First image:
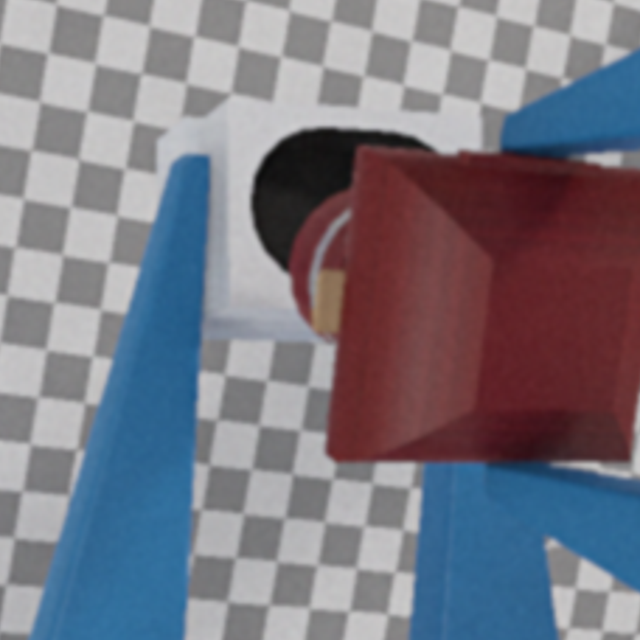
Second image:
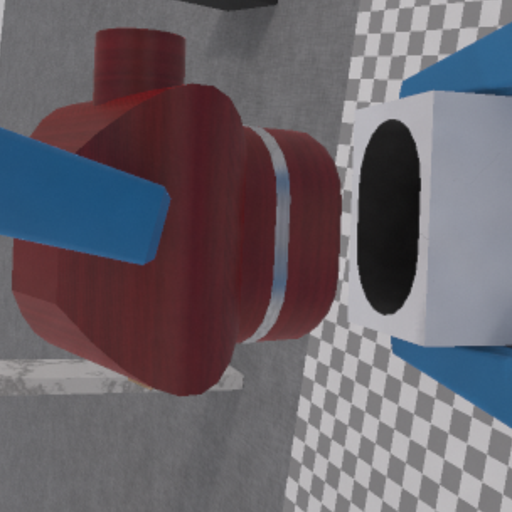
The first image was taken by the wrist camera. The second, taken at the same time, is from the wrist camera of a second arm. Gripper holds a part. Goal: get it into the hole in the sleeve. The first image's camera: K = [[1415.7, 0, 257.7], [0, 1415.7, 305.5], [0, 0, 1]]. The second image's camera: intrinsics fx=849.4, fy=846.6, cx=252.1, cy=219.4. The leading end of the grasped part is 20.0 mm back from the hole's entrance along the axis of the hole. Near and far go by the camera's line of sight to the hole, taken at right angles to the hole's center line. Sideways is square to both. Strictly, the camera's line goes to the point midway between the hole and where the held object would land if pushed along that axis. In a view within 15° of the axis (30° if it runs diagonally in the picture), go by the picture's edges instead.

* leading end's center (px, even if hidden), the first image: (399, 268)
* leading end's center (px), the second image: (296, 234)
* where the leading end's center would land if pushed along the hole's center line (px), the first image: (341, 287)
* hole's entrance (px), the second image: (386, 217)
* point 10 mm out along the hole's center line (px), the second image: (330, 215)
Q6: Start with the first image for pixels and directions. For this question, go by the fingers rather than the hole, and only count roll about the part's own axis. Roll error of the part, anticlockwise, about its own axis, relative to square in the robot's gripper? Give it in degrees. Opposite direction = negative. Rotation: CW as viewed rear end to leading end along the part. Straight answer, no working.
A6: 0
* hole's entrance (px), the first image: (360, 208)
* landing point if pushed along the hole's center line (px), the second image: (418, 238)
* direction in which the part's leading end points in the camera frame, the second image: [0.82, 0.02, 0.57]
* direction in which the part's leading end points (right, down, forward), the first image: [-0.30, -0.20, 0.93]
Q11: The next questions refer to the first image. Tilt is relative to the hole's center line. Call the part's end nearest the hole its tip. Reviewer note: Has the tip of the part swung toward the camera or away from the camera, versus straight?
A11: The tip has swung 7° away from the camera.
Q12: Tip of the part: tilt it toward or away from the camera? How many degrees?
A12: Toward, 7°
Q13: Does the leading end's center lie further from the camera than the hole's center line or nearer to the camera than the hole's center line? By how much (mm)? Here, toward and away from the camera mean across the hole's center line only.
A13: 7.1 mm nearer
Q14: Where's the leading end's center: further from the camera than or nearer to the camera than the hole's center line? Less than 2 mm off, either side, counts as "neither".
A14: nearer
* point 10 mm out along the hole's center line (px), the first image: (388, 195)
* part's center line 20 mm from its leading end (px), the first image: (468, 299)
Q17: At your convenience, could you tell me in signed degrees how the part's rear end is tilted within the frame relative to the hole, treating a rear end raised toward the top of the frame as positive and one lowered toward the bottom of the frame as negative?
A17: -16°
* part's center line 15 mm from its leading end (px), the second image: (210, 233)
